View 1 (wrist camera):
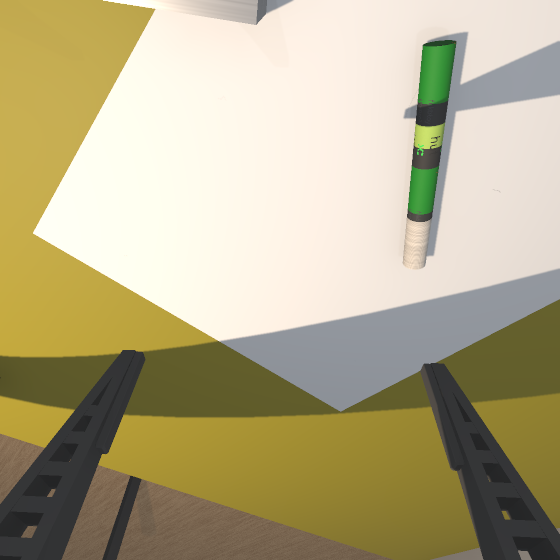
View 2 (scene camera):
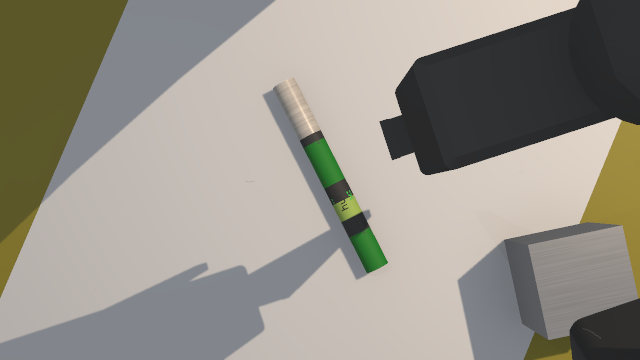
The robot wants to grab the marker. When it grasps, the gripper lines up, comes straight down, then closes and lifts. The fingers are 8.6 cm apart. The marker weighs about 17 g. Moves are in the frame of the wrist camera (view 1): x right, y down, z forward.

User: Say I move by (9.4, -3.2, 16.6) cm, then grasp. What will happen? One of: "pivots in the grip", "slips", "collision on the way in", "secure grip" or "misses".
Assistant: misses

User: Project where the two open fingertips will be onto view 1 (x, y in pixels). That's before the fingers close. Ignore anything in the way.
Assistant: (347, 269) and (461, 273)

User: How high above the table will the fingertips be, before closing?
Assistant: 0.8 cm

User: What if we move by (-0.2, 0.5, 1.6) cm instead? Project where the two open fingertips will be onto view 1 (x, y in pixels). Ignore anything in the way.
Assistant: (156, 361) and (399, 371)

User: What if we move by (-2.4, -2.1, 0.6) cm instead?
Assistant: (78, 286) and (340, 296)

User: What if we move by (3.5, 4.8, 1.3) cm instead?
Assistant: (259, 485) and (509, 497)

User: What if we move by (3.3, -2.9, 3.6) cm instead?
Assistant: (257, 265) and (467, 273)

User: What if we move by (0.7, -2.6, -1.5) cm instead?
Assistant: (150, 269) and (467, 281)

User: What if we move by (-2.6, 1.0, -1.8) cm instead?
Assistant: (19, 407) and (347, 422)

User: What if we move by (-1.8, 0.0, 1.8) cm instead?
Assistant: (111, 344) and (350, 355)

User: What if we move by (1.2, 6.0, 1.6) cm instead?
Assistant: (196, 514) and (438, 526)
